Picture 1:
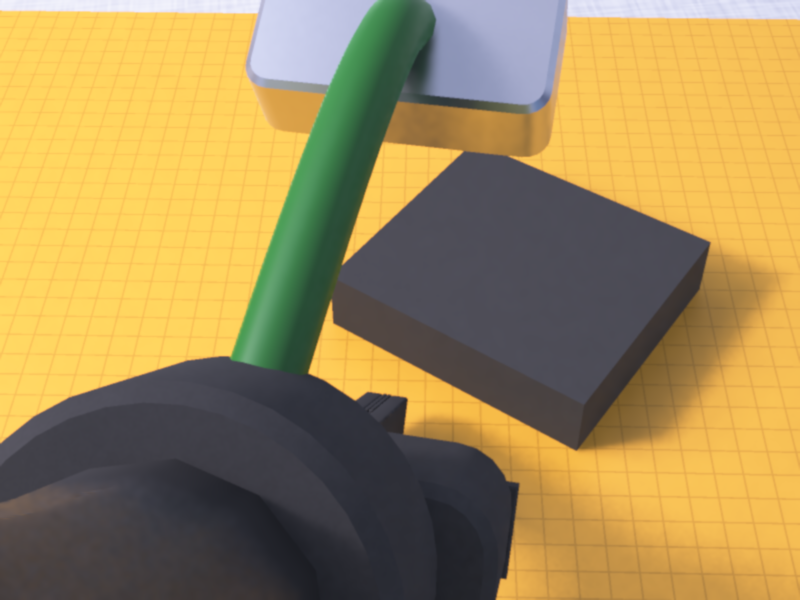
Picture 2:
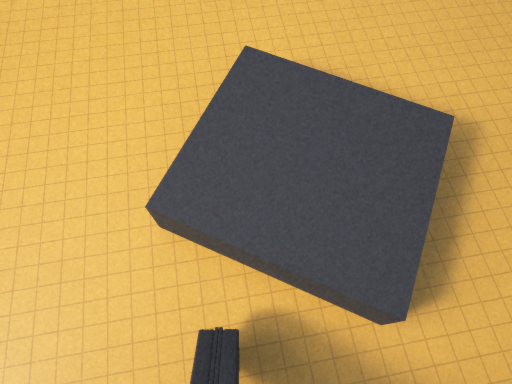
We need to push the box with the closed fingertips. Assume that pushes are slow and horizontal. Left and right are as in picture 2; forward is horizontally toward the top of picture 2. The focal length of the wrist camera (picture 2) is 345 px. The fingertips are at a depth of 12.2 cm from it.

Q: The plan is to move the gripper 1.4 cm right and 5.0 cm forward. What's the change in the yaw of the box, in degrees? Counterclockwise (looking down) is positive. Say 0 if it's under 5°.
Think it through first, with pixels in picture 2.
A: The push goes from (219, 344) to (259, 212).
In picture 2, it goes mostly up.
The center of mass is at (306, 171).
The push's line passes left of the center of mass.
Pushing up, left of the center of mass, turns it clockwise.
Answer: -7
